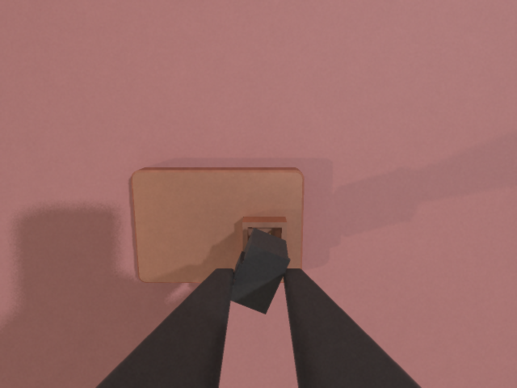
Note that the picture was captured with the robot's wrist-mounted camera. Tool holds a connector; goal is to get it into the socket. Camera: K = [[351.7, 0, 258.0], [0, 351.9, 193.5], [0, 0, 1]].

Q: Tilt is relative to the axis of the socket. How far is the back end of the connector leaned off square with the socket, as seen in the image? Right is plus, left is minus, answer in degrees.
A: -2°

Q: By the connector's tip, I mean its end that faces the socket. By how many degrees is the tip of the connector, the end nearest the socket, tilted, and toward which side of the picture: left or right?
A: 2° to the right

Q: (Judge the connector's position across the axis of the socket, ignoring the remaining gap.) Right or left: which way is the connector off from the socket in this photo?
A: It's off to the left.

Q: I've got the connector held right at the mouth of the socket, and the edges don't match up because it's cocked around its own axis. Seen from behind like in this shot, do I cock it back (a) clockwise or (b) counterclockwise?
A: b

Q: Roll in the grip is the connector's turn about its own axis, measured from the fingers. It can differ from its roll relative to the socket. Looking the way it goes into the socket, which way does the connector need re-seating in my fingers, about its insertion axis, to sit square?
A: Counterclockwise

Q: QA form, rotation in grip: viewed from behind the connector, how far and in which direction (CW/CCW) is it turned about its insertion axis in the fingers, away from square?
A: 22° CW
